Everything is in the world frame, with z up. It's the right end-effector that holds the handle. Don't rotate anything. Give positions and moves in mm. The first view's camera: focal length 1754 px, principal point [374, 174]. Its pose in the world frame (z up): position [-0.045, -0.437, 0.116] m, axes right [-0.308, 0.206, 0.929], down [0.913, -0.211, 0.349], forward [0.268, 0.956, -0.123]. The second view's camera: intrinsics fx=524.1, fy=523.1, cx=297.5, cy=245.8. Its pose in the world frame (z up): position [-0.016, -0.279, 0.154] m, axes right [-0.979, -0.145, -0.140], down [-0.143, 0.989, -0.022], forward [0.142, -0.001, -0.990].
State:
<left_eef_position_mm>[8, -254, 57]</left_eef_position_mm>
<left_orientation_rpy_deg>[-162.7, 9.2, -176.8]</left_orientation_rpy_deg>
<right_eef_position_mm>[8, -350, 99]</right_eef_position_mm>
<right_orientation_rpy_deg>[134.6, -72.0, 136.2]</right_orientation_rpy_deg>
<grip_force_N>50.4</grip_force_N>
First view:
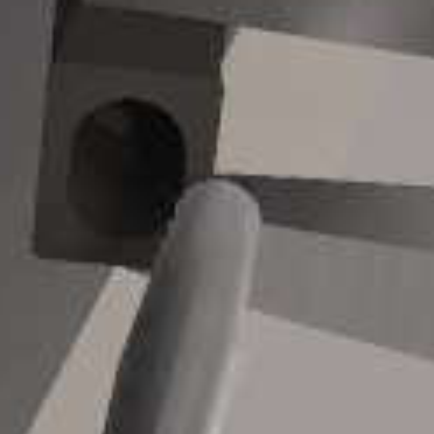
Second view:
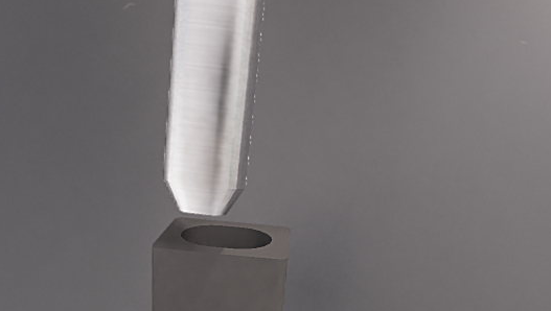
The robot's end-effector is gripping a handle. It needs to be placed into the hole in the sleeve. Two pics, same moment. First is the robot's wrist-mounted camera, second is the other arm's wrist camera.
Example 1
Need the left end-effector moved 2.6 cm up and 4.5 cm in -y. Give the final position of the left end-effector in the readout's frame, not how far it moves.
[8, -299, 83]
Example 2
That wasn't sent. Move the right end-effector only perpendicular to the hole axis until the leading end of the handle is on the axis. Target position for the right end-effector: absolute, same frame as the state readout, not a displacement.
[7, -353, 90]
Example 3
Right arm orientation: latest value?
[134.6, -72.0, 136.2]
